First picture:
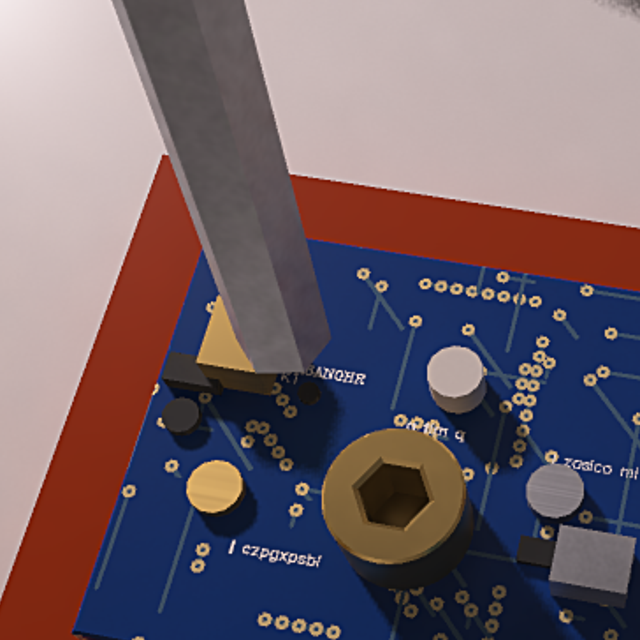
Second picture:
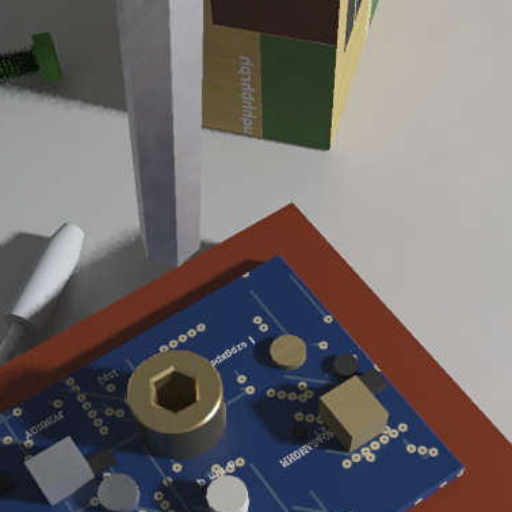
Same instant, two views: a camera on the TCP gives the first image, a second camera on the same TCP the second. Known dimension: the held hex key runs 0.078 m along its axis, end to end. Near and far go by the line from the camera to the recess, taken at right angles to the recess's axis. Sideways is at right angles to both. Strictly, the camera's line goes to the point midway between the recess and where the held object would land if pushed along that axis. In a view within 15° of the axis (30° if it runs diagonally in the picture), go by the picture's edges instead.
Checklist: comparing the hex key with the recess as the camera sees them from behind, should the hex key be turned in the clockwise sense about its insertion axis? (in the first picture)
Yes

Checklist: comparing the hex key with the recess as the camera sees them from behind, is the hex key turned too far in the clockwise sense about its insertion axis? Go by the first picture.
No

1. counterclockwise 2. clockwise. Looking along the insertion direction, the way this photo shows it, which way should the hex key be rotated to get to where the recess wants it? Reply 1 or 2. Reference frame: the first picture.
2

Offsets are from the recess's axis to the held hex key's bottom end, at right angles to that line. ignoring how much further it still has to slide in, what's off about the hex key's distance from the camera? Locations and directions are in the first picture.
it's too far

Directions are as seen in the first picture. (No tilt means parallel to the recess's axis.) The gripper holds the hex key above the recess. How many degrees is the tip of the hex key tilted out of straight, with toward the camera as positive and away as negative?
+8.0°

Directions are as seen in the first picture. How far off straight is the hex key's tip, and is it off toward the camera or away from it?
8.0°, toward the camera

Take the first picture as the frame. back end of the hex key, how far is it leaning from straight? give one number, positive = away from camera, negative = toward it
+8.0°

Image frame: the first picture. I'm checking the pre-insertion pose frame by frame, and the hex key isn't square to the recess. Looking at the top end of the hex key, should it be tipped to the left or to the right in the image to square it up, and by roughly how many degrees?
To the left, about 5.3°

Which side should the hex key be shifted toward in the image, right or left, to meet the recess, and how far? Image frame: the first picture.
Right, 4 mm

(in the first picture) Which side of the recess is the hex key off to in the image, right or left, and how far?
Left, 4 mm

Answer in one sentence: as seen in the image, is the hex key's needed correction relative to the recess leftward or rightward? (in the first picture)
Its needed correction is rightward.
